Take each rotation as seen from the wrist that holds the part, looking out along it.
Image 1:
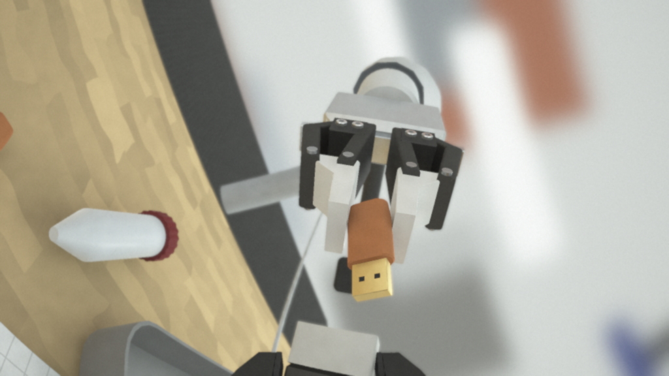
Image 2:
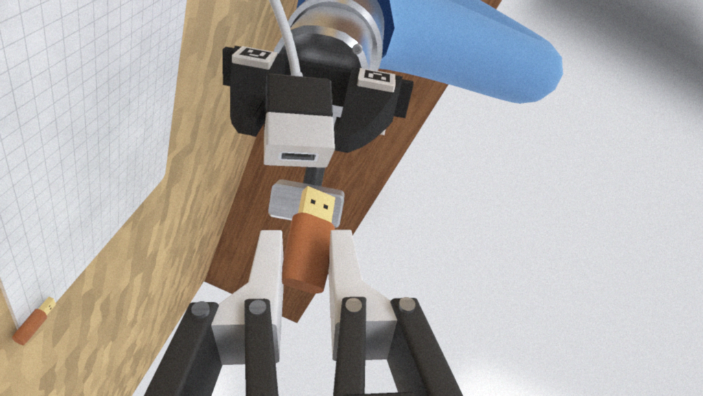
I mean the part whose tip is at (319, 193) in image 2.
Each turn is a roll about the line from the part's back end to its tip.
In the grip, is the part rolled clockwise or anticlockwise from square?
Clockwise
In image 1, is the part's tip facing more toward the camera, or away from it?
Toward
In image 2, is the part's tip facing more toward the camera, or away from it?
Away
